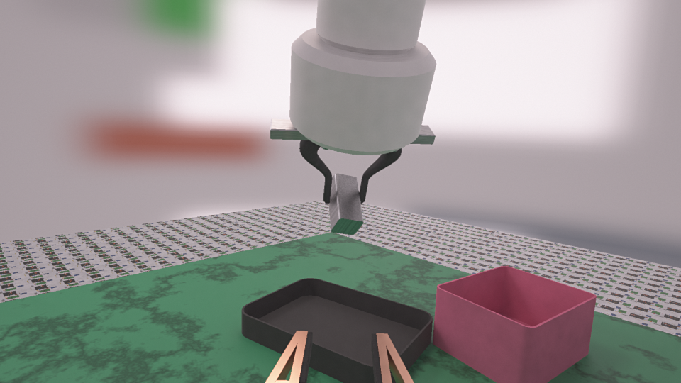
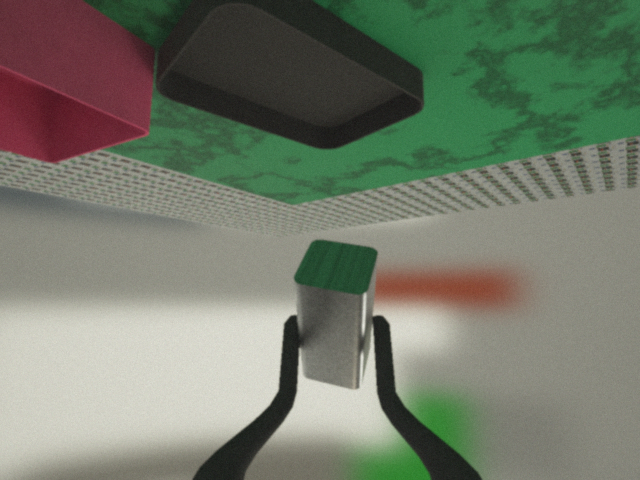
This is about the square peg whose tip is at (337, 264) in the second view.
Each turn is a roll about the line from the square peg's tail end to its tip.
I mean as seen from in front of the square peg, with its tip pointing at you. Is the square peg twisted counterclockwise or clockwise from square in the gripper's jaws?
Clockwise
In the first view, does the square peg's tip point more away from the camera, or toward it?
Toward
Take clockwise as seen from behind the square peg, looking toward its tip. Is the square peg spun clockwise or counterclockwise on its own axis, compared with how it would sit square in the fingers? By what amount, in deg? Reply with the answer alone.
Counterclockwise, 14 degrees
